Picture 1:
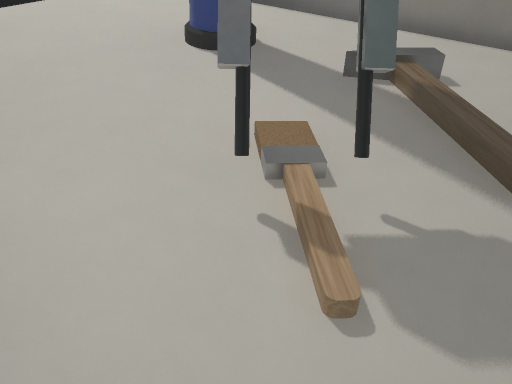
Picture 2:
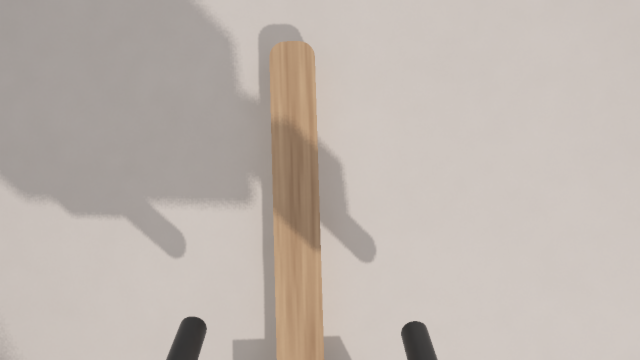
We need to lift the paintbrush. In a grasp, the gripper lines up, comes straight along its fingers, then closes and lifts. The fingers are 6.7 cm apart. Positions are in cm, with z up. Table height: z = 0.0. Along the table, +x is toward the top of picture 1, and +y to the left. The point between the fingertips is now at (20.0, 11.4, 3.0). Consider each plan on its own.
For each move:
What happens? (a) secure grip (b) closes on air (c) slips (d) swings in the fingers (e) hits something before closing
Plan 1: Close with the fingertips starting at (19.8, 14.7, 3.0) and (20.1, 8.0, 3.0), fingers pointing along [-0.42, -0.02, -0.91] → b
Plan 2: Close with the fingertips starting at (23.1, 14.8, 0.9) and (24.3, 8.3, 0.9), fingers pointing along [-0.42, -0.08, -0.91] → a
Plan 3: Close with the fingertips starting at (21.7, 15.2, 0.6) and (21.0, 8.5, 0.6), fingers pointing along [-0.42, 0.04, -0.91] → a
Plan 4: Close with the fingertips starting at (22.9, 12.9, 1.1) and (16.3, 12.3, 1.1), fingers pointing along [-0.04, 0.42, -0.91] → e
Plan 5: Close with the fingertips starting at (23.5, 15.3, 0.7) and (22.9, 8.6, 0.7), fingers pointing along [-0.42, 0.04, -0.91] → a
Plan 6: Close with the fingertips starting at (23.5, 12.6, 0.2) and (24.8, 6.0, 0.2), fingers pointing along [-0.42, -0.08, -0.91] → e
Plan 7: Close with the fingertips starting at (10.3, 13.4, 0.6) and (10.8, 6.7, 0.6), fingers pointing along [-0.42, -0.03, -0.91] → a
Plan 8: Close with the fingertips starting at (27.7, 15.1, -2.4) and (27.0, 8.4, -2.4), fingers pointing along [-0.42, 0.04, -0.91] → e
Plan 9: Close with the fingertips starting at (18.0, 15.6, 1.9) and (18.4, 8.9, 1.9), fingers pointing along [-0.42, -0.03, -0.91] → b
